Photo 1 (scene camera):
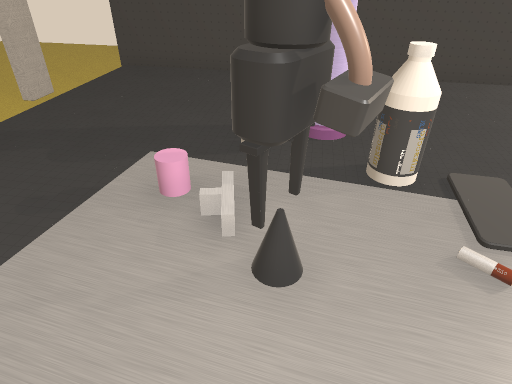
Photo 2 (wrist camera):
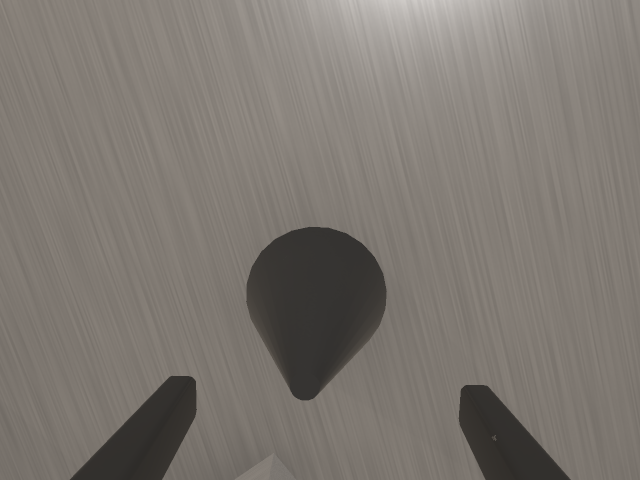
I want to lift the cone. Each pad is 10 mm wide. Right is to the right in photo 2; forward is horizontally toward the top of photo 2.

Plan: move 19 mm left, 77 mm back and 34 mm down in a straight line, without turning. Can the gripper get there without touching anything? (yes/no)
yes
